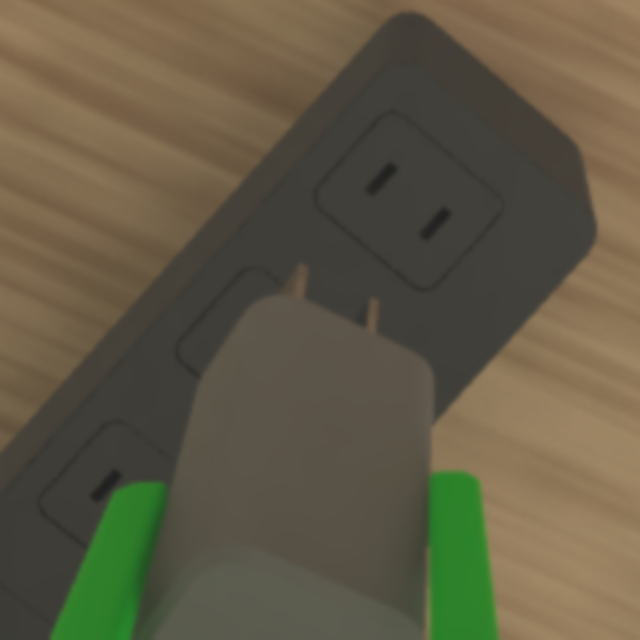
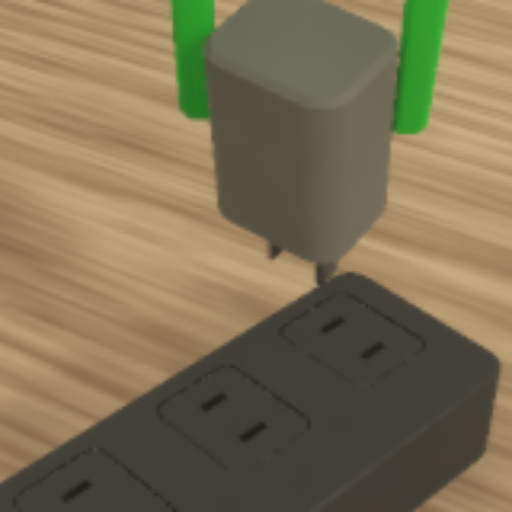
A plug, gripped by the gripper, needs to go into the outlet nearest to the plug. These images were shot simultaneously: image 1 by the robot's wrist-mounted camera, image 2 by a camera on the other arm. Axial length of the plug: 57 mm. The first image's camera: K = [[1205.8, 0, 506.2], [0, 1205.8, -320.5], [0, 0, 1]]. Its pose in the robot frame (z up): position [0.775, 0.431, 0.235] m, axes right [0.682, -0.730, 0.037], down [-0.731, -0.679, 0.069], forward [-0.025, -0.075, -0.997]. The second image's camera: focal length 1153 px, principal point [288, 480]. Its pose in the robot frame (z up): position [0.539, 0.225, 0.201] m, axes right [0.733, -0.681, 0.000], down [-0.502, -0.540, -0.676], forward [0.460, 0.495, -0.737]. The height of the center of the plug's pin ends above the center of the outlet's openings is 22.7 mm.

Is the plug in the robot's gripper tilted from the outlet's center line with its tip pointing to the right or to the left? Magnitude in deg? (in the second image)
right, 1°
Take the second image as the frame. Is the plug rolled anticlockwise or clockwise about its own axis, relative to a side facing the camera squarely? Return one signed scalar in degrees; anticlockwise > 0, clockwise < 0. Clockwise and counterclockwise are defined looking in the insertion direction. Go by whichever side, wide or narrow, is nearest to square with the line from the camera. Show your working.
Across its tip, its midline runs from [275, 250] to [329, 278]
Square to the camera, that would run from [269, 264] to [335, 264]
So it's rolled about 36° clockwise
Answer: -36
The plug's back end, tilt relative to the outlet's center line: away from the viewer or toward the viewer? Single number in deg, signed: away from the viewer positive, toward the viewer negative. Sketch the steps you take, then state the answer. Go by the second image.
If it were straight, the plug would be seen about 53° from end-on
It's seen about 43° from end-on
Its back end leans 53 - 43 = 10° toward the viewer, so its tip points away from the viewer
Answer: -10
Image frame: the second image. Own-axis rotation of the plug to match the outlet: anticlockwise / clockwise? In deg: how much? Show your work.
Across its tip, its midline runs from [275, 250] to [329, 278]
Matched to the outlet, that would run from [279, 247] to [326, 282]
So it's rolled about 10° anticlockwise
Answer: clockwise, 10°
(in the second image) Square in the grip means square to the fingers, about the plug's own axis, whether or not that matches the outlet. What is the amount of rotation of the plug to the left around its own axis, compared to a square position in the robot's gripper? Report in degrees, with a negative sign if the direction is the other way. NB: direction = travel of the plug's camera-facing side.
31
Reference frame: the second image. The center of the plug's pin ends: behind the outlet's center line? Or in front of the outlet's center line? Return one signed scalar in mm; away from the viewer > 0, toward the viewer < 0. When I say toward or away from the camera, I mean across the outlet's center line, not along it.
-3.0
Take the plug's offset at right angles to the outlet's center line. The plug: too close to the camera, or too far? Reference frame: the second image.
Too close
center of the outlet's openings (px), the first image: [408, 201]
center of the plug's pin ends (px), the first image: [329, 294]
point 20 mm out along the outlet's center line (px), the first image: [402, 263]
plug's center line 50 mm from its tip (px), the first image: [283, 607]
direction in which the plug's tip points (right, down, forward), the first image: [-0.03, -0.25, 0.97]
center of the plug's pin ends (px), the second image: [302, 264]
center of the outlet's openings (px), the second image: [352, 337]
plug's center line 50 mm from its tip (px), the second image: [300, 71]
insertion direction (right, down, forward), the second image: [0.00, 0.68, 0.74]
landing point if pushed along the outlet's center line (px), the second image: [301, 345]
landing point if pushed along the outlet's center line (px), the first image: [343, 220]
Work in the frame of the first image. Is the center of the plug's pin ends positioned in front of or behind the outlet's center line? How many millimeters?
behind, 4.9 mm
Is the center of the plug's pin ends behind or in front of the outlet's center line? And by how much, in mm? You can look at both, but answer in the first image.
behind, 4.9 mm
